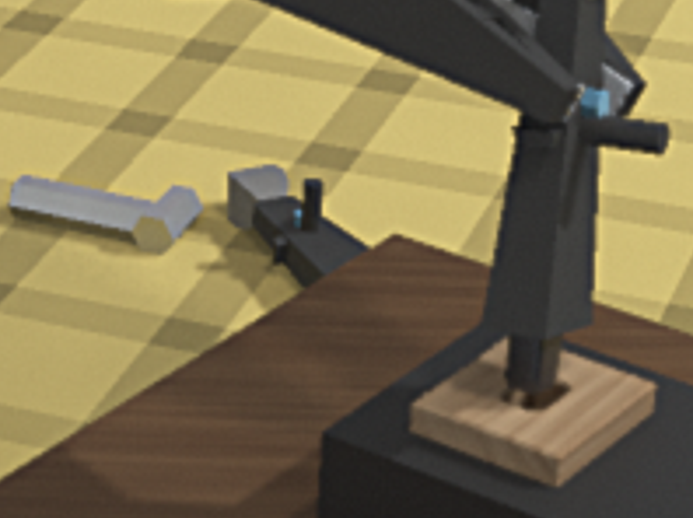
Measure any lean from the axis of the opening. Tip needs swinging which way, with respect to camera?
Away from the camera.

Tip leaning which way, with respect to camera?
Toward the camera.

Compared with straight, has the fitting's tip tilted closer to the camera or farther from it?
Closer to the camera.

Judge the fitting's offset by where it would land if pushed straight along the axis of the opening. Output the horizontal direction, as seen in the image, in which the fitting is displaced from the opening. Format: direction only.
left

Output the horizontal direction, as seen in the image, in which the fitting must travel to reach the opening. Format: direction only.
right

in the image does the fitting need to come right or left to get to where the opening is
right
